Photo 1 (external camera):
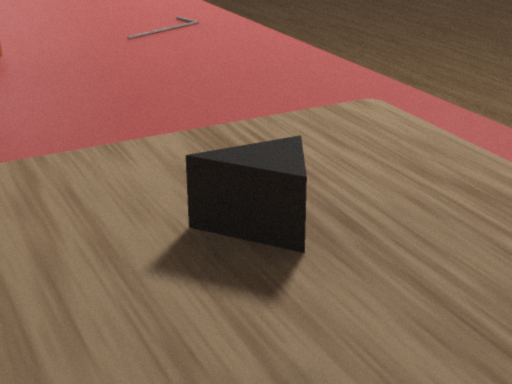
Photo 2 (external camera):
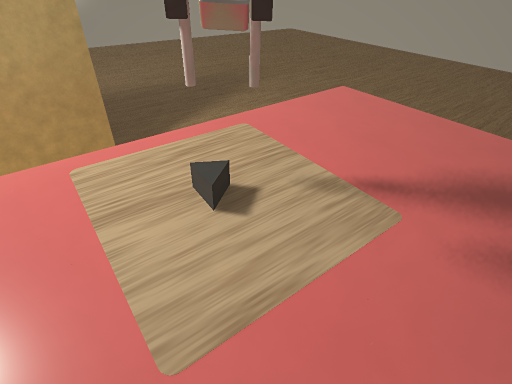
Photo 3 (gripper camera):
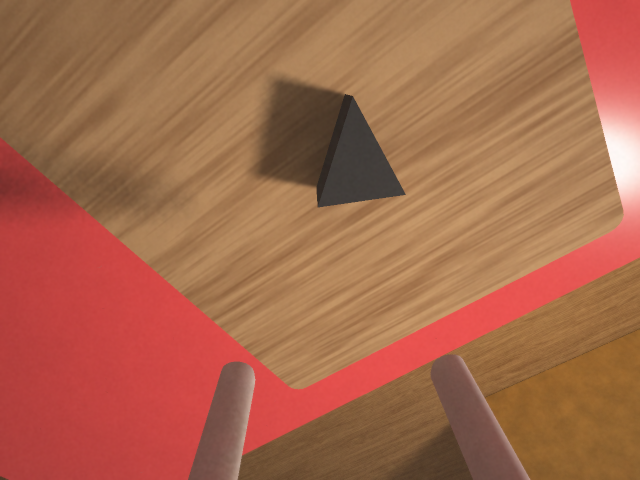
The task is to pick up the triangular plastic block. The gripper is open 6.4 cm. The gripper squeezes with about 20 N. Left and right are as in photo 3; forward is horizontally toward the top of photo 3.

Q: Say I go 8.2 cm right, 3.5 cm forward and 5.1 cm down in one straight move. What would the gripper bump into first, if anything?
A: Nothing
